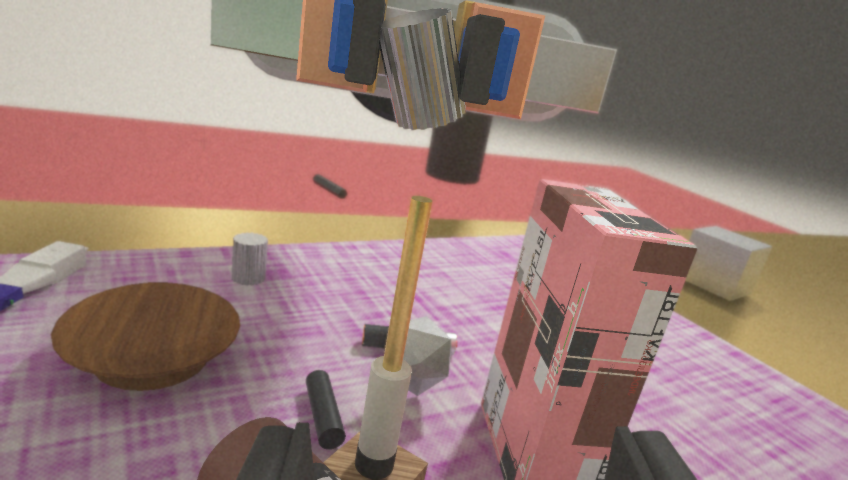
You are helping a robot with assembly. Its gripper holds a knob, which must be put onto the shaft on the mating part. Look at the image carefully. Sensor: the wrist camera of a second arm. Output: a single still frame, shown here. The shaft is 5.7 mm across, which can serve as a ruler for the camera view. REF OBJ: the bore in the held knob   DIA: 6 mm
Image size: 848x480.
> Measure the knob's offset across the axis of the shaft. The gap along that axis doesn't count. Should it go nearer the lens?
Yes
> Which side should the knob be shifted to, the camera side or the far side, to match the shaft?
The camera side, 6 mm.
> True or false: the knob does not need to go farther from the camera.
True
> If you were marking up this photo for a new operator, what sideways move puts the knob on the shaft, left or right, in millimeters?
Right, 1 mm
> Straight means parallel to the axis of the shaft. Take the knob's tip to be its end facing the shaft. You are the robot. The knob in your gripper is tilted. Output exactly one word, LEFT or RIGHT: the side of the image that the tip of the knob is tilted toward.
RIGHT
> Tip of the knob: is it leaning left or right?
Right.
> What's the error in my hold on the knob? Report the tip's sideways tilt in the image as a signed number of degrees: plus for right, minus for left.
19.9°
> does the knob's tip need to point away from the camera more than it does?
no
